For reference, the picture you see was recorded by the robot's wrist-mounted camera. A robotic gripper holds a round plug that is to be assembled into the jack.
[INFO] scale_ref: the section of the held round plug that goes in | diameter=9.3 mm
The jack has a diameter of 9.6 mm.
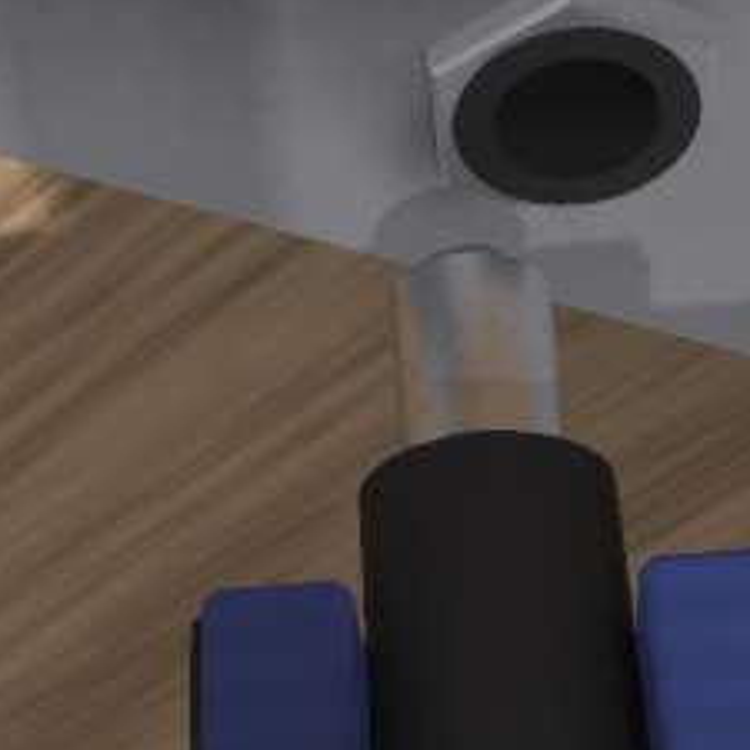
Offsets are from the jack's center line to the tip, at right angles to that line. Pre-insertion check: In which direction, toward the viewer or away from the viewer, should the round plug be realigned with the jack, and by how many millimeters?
Toward the viewer, 8 mm

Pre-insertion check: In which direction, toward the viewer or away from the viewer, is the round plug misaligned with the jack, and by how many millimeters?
Away from the viewer, 8 mm

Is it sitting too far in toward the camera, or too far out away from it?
Too far out away from it

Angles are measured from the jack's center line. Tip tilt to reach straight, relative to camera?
8.9° away from the camera.

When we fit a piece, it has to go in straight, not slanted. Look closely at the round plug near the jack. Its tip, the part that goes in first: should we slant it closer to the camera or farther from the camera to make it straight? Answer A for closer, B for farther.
B

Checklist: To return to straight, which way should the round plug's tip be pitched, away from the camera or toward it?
The tip should be pitched 8.9° away from the camera.

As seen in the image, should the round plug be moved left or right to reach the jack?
Right

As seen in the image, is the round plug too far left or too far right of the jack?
Too far left
